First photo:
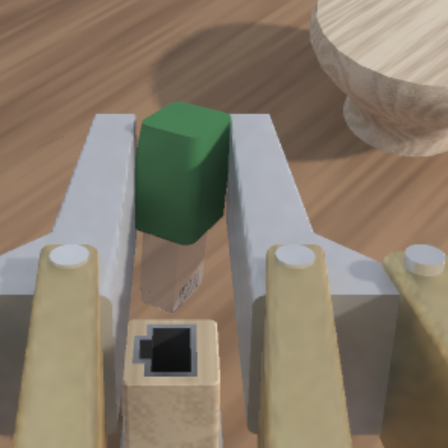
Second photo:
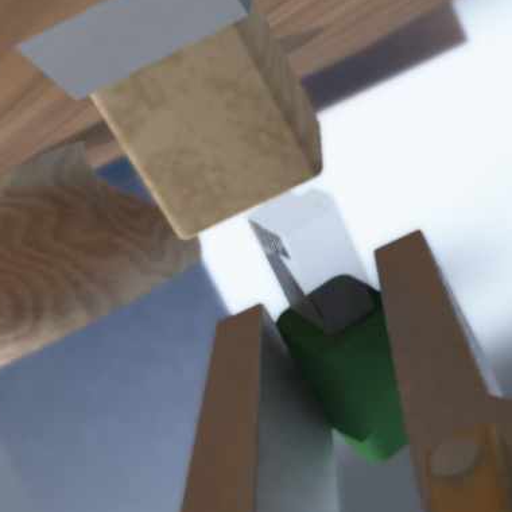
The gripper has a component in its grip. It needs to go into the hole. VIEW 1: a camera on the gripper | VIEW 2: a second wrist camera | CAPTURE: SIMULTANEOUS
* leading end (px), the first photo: (171, 293)
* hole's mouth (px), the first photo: (171, 349)
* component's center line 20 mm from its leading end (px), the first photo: (180, 196)
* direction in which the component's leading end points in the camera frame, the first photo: [-0.08, 0.91, 0.41]
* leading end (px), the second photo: (286, 211)
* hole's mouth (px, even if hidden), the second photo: (255, 179)
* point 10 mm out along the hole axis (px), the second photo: (296, 251)
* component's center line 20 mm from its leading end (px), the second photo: (346, 339)
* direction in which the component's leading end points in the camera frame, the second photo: [-0.35, -0.82, -0.46]
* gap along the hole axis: 7 mm
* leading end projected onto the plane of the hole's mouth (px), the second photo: (257, 159)
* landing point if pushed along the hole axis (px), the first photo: (172, 325)
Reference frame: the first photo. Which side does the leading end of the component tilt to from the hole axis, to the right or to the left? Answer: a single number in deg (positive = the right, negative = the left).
-5
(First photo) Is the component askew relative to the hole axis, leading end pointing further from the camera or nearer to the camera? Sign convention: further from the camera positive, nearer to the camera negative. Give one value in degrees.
-3
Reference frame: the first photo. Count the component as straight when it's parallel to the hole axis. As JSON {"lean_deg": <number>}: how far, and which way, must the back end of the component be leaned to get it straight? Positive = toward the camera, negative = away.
{"lean_deg": 3}
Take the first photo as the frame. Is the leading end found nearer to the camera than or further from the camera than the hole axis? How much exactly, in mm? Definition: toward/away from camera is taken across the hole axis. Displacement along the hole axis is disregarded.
7 mm further
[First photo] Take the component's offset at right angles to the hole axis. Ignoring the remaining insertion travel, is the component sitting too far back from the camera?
Yes.
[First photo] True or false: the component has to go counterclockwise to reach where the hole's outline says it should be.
True.
